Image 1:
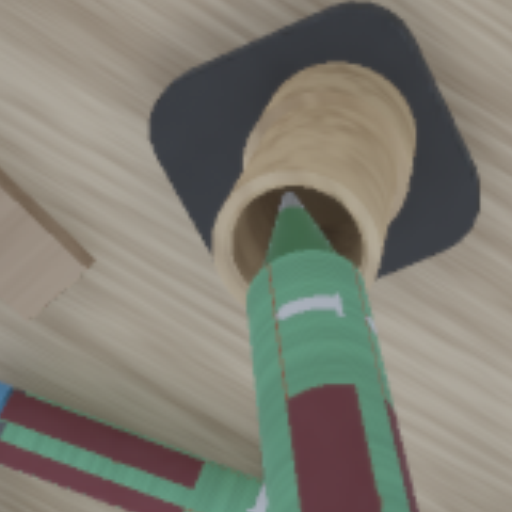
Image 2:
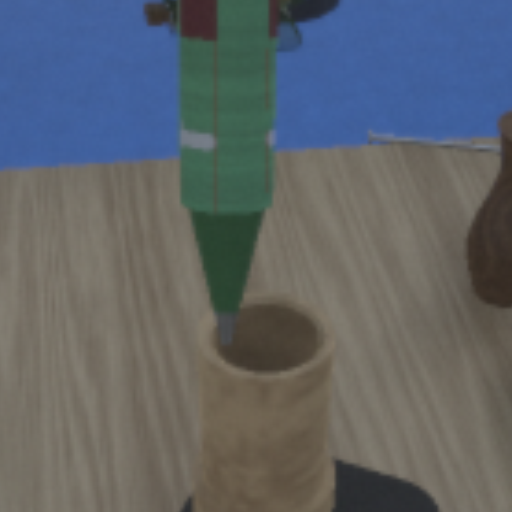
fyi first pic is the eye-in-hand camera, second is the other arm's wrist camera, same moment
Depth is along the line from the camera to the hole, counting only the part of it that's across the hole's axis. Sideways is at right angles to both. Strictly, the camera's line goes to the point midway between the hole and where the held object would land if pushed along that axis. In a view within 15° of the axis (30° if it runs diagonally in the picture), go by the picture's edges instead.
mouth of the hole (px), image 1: x=296, y=249
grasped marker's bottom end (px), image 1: x=289, y=196
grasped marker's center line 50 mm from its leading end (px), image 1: x=334, y=459
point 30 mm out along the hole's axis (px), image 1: x=258, y=348
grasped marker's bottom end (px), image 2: x=226, y=343
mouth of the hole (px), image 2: x=265, y=333
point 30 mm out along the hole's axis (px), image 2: x=268, y=174
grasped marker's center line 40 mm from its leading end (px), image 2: x=227, y=83
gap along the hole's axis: 3 mm
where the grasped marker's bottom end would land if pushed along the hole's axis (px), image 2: x=226, y=357
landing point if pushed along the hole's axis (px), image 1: x=292, y=188

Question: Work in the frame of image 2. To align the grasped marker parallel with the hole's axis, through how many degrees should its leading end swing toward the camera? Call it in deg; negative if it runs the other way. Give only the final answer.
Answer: -19.0

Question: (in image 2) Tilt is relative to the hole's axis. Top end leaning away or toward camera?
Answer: away

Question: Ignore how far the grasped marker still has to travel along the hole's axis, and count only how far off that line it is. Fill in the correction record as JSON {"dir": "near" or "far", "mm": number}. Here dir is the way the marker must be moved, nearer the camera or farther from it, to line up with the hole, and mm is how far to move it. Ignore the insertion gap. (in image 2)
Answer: {"dir": "far", "mm": 6}

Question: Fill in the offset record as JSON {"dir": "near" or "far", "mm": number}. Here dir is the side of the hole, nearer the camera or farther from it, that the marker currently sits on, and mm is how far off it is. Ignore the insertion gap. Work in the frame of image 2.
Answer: {"dir": "near", "mm": 6}

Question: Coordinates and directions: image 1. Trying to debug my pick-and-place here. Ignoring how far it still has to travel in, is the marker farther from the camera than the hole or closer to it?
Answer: Closer
